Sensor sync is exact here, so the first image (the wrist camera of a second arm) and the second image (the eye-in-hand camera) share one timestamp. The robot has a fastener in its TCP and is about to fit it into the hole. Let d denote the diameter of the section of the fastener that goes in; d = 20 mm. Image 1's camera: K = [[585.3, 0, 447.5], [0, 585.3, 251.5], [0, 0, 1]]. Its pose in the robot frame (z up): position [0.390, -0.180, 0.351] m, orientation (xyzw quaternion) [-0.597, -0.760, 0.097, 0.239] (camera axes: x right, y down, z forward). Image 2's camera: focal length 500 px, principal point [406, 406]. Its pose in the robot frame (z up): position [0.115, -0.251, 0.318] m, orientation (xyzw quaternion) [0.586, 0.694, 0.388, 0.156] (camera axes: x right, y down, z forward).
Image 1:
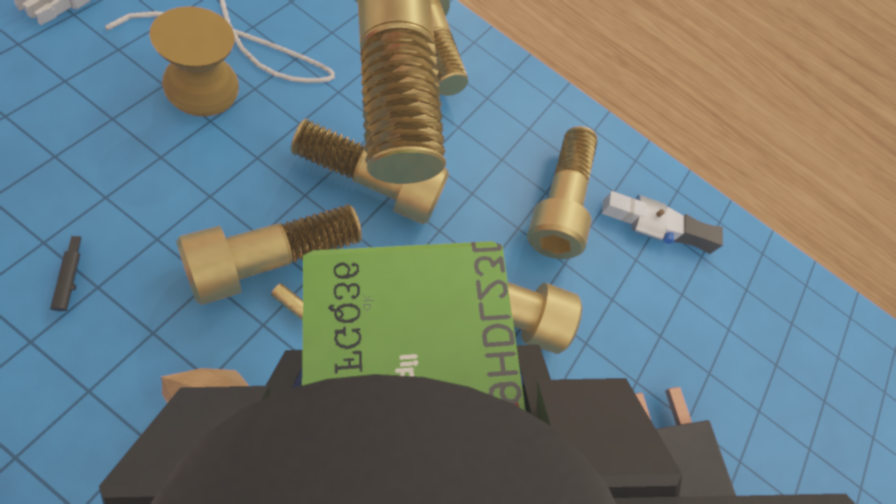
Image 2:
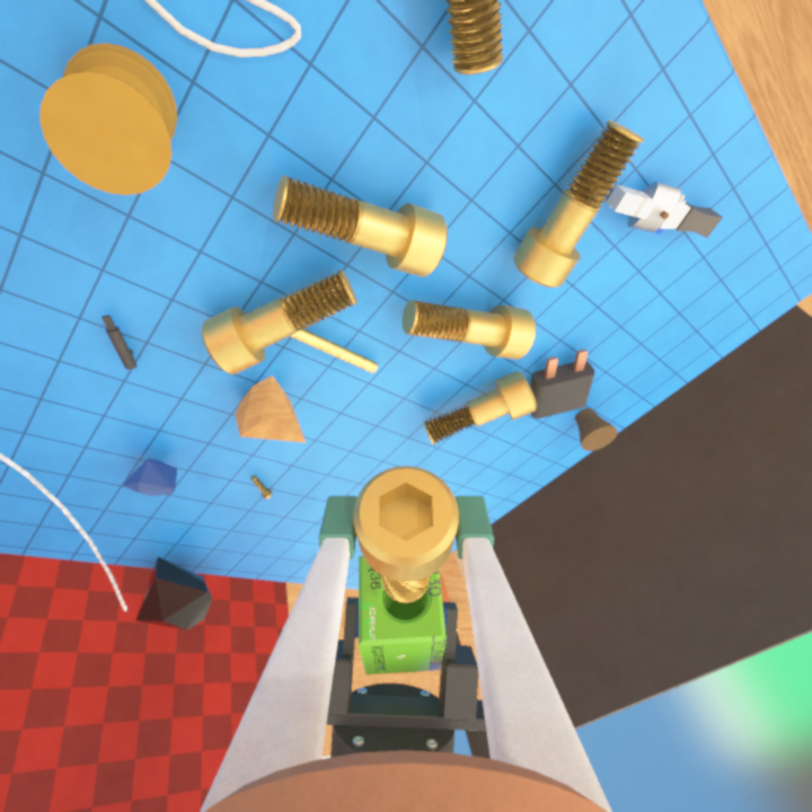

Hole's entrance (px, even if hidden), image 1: [414, 278]
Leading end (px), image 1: [406, 169]
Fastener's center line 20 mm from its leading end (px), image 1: [401, 96]
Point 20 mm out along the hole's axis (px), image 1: [408, 201]
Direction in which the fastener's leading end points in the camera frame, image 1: [0.09, 0.96, -0.28]
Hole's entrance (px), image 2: [405, 594]
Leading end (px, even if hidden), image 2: [405, 578]
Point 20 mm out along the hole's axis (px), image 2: [405, 578]
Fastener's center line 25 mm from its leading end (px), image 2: [405, 561]
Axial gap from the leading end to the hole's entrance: 27.3 mm
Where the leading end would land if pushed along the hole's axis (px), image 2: [405, 600]
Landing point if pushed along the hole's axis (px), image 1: [414, 274]
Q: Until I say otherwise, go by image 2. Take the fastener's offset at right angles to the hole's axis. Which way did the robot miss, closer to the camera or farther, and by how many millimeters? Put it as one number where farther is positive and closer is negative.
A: -2.8 mm
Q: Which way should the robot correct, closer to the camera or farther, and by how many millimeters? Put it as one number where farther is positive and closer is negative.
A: +2.8 mm
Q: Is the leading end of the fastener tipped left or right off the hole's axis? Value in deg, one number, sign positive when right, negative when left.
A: 0
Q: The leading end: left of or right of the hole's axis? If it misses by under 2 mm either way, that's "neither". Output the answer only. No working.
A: neither
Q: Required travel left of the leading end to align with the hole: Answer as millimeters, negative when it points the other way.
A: +0.1
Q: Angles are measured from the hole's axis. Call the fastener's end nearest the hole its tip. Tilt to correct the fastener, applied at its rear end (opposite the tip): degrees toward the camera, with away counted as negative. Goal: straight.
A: -6°
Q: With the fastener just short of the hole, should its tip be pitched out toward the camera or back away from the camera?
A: Out toward the camera
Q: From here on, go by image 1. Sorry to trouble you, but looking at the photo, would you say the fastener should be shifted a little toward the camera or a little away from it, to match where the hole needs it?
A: away
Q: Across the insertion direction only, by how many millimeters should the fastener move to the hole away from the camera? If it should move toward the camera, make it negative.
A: +2.8 mm
